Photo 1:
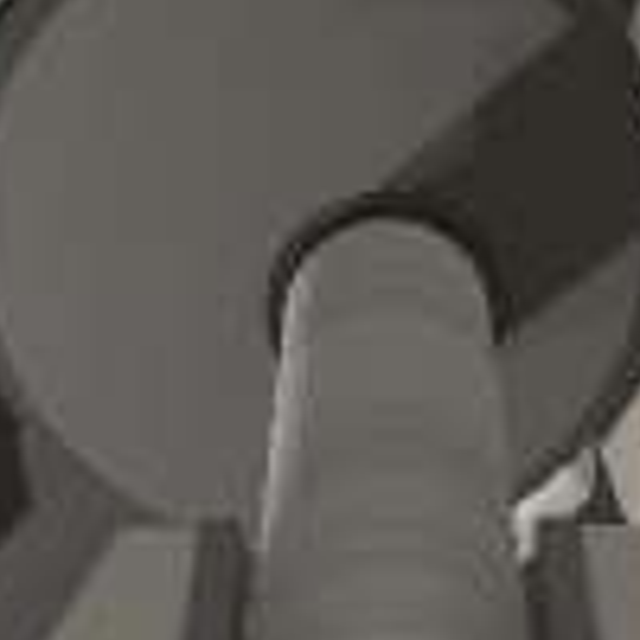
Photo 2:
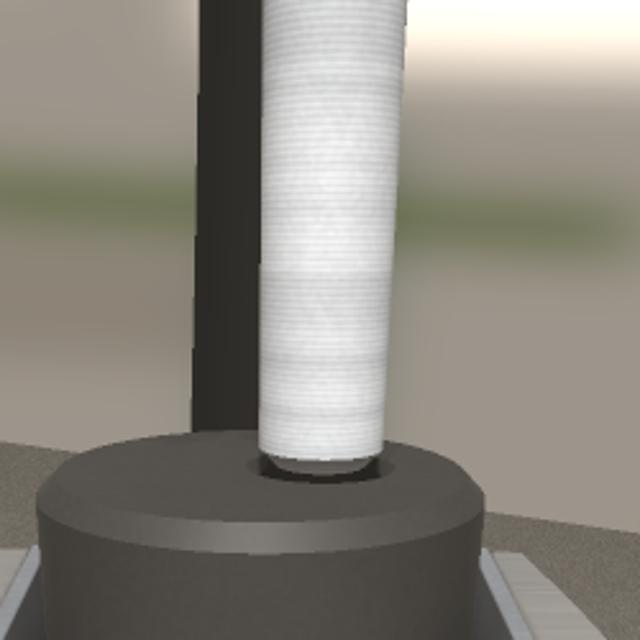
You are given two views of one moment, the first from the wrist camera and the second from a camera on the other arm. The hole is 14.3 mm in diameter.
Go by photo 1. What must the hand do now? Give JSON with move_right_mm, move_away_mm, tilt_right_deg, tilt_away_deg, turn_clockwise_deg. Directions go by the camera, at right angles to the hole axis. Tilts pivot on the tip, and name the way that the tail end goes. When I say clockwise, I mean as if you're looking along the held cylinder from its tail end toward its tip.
{"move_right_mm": 0.0, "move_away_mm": 0.0, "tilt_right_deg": 0, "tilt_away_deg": 0, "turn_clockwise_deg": 0}
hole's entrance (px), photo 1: (386, 310)
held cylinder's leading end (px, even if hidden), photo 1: (386, 310)
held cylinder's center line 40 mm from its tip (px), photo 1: (389, 548)
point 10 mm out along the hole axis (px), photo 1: (387, 359)
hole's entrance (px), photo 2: (320, 466)
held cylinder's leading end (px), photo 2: (320, 464)
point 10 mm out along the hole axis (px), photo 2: (323, 375)
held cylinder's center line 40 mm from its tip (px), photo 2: (332, 61)
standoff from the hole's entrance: 0.2 mm
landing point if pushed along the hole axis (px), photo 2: (319, 465)
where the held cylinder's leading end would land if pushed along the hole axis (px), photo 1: (386, 309)
